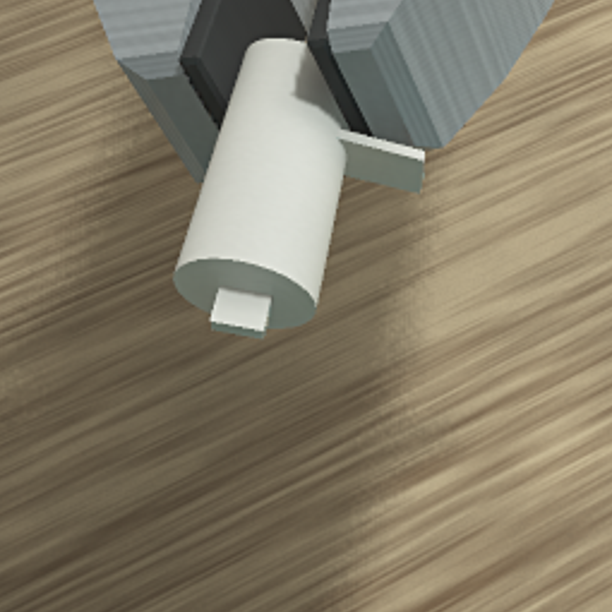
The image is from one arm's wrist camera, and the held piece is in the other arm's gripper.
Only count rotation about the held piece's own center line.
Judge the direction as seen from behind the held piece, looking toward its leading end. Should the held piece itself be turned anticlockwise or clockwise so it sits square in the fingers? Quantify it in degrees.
27° clockwise

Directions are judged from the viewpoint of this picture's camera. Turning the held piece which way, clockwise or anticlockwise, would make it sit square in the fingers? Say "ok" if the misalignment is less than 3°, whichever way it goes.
anticlockwise
